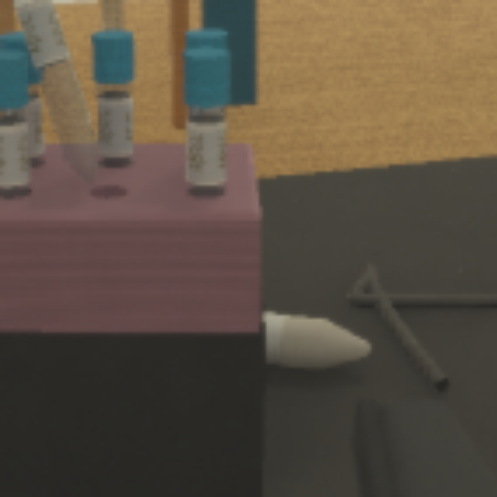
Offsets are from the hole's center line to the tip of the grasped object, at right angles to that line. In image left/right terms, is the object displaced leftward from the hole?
Yes
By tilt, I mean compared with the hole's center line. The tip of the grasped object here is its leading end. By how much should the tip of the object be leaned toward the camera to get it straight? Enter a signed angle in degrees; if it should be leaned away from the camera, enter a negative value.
-17°
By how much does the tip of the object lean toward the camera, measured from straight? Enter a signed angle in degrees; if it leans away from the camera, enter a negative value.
17°
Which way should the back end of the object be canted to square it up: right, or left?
It should be canted right.
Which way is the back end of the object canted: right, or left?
It's canted left.
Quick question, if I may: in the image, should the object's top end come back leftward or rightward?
It should come back 16° rightward.
